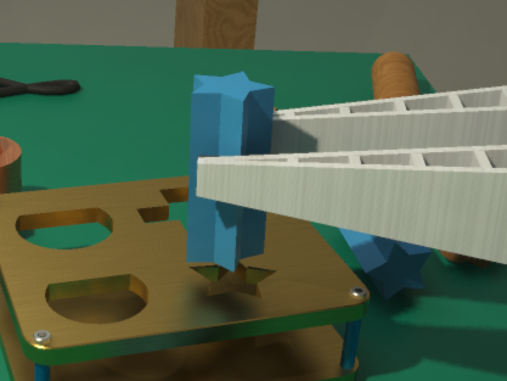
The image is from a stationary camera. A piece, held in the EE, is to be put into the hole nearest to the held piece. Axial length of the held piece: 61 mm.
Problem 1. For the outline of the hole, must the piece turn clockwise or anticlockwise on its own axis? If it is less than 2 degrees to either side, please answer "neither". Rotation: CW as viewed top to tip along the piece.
anticlockwise
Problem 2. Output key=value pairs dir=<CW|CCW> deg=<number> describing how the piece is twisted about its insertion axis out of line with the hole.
dir=CW deg=22
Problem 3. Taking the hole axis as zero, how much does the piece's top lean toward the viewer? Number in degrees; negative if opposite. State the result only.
-1
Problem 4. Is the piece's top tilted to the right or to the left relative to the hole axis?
left
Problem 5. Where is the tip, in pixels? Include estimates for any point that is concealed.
(221, 251)
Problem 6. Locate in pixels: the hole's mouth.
(233, 276)
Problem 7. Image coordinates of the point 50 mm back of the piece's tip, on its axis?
(227, 116)
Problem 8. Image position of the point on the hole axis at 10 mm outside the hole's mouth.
(236, 251)
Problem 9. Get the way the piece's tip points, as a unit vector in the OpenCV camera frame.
[-0.02, 0.90, 0.43]
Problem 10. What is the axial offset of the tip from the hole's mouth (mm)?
9.4 mm
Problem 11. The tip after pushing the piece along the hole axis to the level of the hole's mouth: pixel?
(219, 274)
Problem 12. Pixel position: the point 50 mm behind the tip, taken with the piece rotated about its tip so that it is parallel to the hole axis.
(232, 118)
